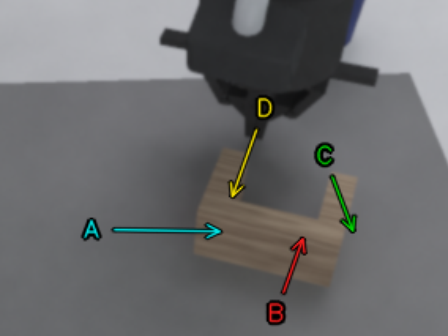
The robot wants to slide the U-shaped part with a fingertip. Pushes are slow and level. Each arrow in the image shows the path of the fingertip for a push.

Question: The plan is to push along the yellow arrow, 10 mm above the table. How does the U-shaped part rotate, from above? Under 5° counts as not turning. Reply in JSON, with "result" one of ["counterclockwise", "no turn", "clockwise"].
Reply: {"result": "counterclockwise"}
